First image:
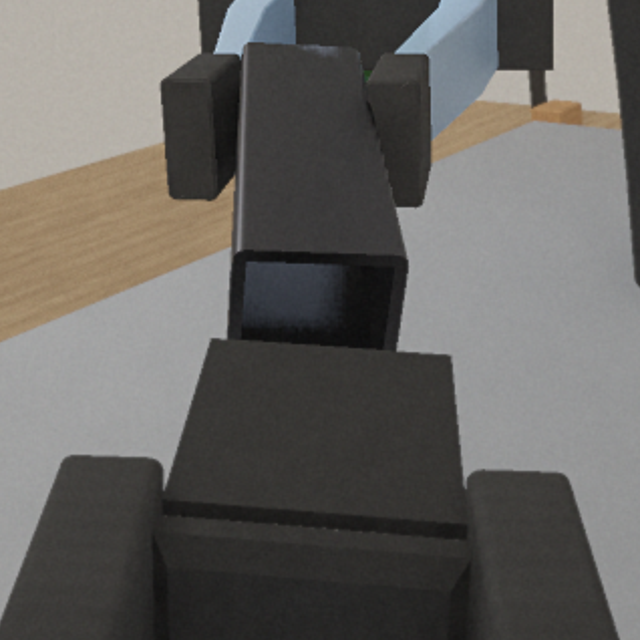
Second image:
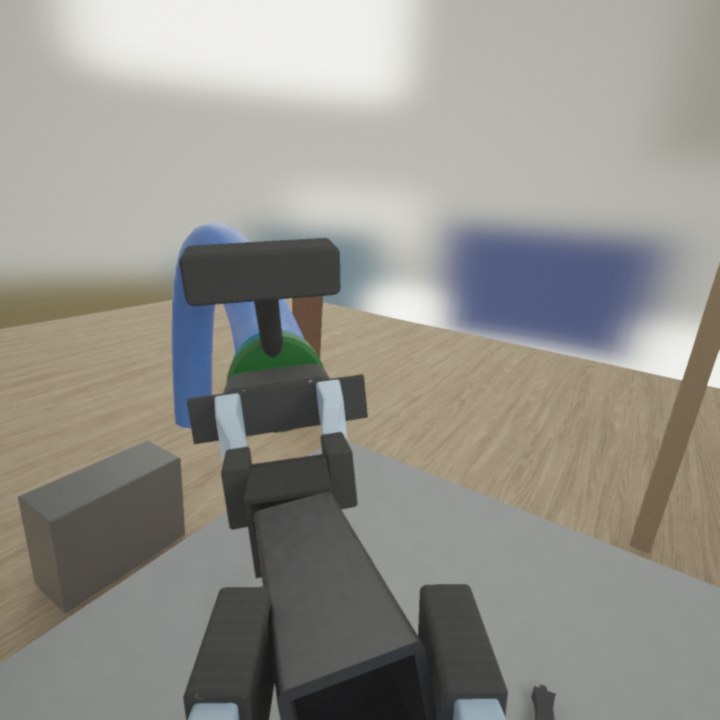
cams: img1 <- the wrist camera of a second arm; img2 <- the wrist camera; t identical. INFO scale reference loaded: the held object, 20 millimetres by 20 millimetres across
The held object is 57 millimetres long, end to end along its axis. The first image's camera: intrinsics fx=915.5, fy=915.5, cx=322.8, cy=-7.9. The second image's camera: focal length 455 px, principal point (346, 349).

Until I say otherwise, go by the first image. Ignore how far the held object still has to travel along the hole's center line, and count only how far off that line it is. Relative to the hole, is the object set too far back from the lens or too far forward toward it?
Too far forward toward the lens, 5.4 mm.

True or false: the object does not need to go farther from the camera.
False

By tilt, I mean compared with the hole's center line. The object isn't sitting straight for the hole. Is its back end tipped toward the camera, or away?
Toward

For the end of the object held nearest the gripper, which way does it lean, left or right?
left

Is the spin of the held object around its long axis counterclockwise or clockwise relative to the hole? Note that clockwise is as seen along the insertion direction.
Counterclockwise

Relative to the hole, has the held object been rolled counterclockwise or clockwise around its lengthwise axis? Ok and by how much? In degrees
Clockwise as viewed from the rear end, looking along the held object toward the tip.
Counterclockwise, 3 degrees

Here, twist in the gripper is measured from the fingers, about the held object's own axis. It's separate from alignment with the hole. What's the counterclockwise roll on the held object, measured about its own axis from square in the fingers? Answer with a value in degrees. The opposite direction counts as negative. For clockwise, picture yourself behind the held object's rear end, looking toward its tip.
+10
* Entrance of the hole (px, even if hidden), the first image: (326, 444)
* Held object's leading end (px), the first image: (314, 324)
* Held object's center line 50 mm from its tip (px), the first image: (298, 116)
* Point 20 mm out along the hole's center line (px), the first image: (337, 327)
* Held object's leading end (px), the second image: (300, 538)
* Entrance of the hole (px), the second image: (293, 533)
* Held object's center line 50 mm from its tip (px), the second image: (351, 694)
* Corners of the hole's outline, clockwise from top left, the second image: (250, 504), (326, 493), (334, 561), (260, 573)
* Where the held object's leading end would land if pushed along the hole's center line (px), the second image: (299, 513)
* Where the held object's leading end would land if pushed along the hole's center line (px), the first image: (305, 396)

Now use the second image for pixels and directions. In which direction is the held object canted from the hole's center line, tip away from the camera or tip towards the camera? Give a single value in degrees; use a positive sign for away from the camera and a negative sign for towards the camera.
+6
